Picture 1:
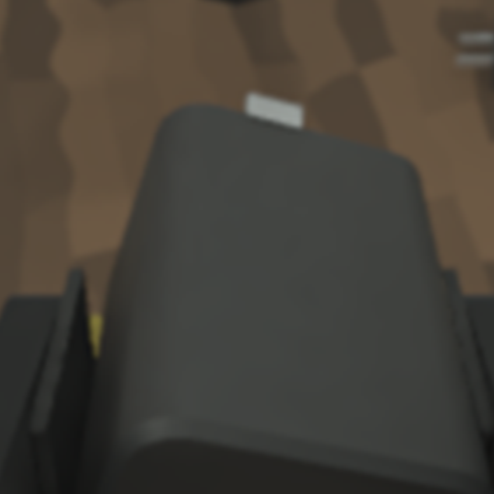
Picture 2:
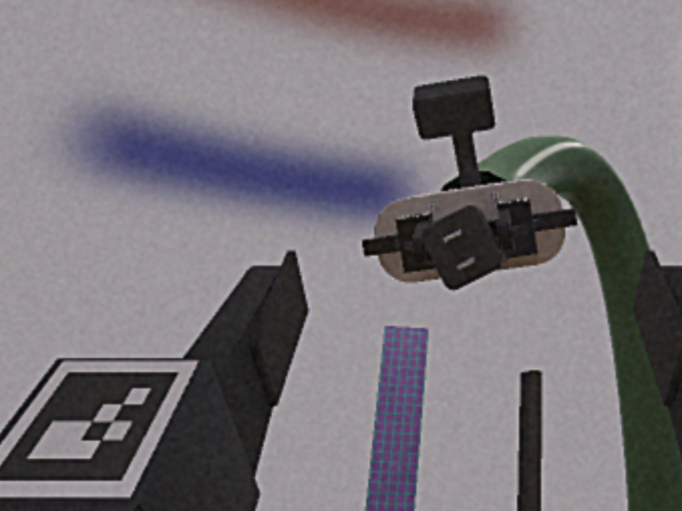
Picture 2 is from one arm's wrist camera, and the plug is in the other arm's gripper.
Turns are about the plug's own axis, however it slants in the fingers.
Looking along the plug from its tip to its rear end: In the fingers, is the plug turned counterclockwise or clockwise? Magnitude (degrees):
Counterclockwise, 18°
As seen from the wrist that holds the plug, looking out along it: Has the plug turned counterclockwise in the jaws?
No
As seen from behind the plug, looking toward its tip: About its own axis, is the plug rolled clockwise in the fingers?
Yes
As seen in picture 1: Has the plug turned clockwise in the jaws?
Yes
